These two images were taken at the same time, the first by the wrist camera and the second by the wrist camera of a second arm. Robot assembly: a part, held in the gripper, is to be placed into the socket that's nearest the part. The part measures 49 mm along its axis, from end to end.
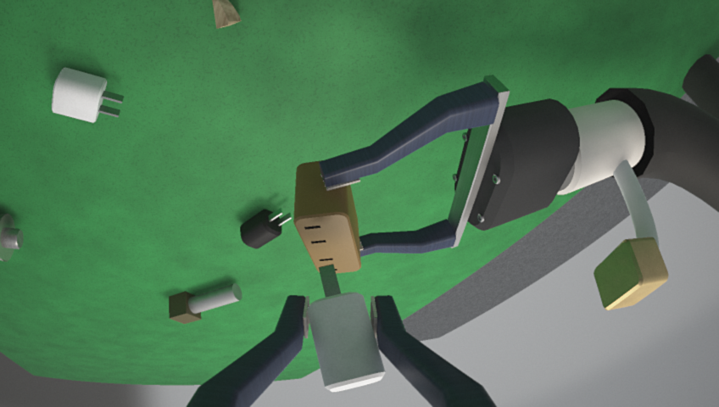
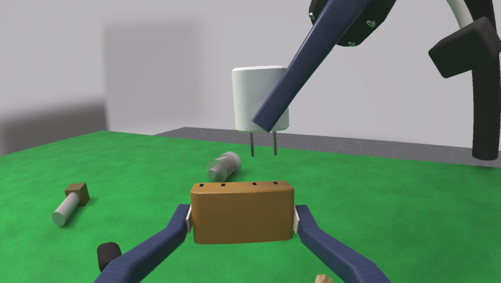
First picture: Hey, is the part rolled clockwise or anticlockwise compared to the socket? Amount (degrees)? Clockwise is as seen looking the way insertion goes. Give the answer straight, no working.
Clockwise, 6 deg

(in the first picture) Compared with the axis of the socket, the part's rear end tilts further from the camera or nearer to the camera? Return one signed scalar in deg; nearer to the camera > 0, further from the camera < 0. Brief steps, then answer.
Tip at (327, 271)
30 mm back along its center line: (344, 339)
If it were straight, that would be at (329, 340)
The difference has a component of 0.7 px further from the camera
At about 0.63 px/mm, that's 0.7 / 0.63 = 1.1 mm
Its rear end leans asin(1.1 / 30) = 2° that way, so its tip points nearer to the camera
Answer: -2

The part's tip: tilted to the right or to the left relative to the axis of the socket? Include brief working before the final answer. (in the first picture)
Tip at (327, 271)
30 mm back along its center line: (344, 339)
If it were straight, that would be at (329, 340)
The difference has a component of 15.1 px to the right
At about 2.57 px/mm, that's 15.1 / 2.57 = 5.9 mm
Its rear end leans asin(5.9 / 30) = 11° that way, so its tip points to the left
Answer: Left

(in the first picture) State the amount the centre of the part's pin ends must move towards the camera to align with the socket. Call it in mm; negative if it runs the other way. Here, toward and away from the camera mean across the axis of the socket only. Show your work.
The first picture: tip at (327, 271), socket at (315, 234)
The second picture: tip at (263, 154), socket at (265, 183)
Let g be the gap along the axis, d the offset away from the first picture's camera, and s the offset to the right in the first picture
s ≈ 4.8 mm
In the first picture it looks 15.5 mm out along the axis: 0.86 g + 0.51 d - 0.01 s = 15.5
In the second picture it looks -0.6 mm across the axis (right is positive): -1.0 d - 0.03 s = -0.6
Solving: g = 17.8 mm, d = 0.5 mm
Answer: 0.5

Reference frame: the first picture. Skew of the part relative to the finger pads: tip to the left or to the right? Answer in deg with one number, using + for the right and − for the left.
-13

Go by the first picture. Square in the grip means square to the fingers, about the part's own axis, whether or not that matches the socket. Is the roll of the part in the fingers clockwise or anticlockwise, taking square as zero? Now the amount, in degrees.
Anticlockwise, 3 deg

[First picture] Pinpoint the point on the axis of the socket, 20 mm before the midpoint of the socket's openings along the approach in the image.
(315, 275)

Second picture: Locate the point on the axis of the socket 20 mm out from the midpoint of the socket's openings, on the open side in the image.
(265, 150)

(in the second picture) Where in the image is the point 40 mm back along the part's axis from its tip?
(259, 83)

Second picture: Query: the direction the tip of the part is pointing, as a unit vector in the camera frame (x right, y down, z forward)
[0.07, 0.97, 0.24]

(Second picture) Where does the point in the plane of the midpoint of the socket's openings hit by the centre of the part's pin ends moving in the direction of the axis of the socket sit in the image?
(264, 185)

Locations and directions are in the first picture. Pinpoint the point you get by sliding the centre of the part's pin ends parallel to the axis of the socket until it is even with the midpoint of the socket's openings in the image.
(326, 235)
